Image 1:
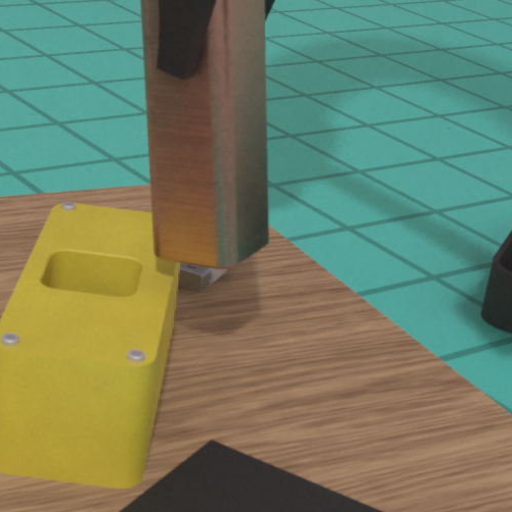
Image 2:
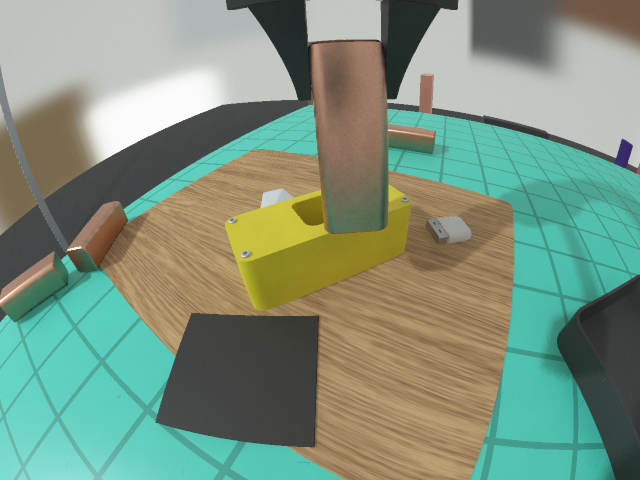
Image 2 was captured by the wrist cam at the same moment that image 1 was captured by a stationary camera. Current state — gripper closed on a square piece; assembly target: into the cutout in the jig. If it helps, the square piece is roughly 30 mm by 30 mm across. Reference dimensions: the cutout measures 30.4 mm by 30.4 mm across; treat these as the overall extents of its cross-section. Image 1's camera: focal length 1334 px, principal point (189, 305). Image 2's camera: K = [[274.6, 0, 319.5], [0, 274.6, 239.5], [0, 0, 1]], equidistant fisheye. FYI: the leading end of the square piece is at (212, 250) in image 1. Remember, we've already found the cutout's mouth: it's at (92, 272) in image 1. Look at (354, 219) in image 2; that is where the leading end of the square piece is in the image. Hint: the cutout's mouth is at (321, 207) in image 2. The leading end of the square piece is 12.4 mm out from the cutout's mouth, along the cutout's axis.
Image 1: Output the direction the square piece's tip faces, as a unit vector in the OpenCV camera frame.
[0.04, 0.92, 0.38]

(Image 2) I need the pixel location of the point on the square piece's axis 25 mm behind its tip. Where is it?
(352, 171)

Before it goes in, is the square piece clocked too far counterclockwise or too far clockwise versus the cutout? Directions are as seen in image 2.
clockwise

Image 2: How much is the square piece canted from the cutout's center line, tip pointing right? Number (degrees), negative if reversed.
1

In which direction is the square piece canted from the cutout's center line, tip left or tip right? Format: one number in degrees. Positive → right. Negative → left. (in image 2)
1

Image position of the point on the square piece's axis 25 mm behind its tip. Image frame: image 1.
(209, 174)

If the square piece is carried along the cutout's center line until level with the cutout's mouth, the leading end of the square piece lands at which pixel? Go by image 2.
(354, 239)

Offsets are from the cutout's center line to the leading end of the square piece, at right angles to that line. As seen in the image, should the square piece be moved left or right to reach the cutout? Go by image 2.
Left

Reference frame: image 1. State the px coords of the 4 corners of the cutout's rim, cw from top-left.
(54, 247), (144, 259), (134, 298), (37, 285)

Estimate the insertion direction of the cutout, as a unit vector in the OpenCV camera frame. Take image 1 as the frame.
[-0.10, 0.89, 0.44]

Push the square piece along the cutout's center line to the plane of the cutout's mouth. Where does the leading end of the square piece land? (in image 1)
(207, 285)

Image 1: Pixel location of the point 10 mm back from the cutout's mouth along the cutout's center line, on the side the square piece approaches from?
(95, 243)

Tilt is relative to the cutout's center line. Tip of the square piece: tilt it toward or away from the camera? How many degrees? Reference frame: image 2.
Away, 9°

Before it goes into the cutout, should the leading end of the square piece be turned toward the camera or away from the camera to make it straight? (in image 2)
away

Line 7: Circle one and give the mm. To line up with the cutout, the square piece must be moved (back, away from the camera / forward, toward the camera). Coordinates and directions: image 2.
Back, away from the camera, 33 mm

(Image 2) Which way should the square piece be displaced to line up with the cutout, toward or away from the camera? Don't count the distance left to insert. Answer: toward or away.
away

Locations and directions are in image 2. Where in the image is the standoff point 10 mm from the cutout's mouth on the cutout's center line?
(319, 193)
